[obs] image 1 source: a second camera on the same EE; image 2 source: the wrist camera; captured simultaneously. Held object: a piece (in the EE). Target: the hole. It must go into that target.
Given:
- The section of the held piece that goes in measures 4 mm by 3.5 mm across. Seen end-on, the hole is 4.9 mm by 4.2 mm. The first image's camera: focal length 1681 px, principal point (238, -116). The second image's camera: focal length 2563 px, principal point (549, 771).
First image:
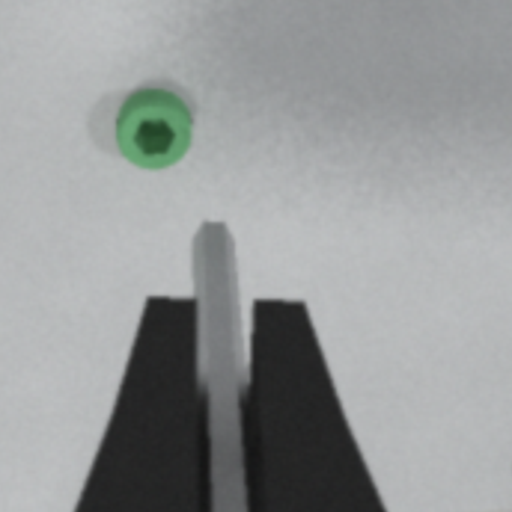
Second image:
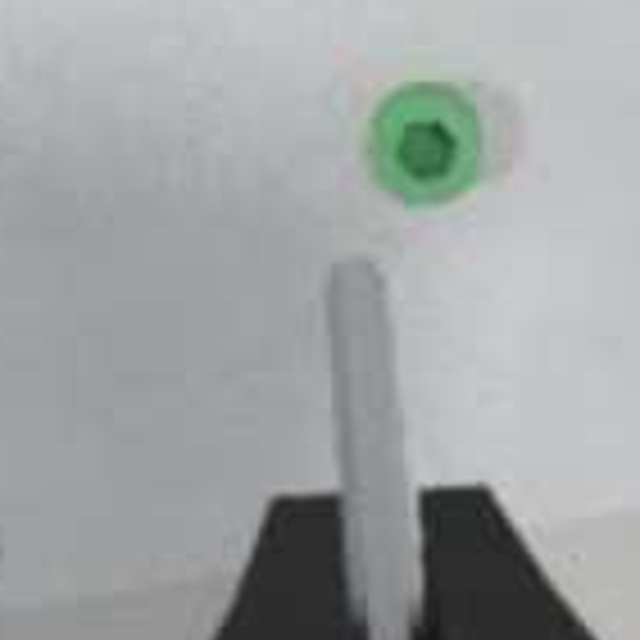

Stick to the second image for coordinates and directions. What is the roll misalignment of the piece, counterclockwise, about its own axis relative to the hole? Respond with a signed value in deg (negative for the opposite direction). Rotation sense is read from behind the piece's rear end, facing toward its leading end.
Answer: -7
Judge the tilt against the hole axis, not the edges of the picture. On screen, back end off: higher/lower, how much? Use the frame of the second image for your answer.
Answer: Lower, 11°
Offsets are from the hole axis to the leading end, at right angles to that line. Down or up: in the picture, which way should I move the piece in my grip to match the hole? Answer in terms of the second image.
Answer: up
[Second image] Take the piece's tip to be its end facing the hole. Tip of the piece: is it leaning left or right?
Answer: Left.
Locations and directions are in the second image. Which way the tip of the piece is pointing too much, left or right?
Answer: It points too much to the left.
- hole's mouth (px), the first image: (154, 137)
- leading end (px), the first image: (213, 238)
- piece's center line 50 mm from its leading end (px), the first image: (224, 461)
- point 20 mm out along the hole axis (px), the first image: (156, 222)
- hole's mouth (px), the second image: (427, 151)
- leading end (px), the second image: (355, 280)
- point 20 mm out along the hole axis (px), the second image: (434, 229)
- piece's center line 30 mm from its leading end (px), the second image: (379, 542)
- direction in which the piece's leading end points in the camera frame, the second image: [-0.10, -0.63, 0.77]
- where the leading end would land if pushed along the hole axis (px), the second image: (355, 172)
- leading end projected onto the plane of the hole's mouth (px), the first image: (203, 126)
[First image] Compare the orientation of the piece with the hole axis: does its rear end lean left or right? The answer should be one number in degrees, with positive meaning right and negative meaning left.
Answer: -1
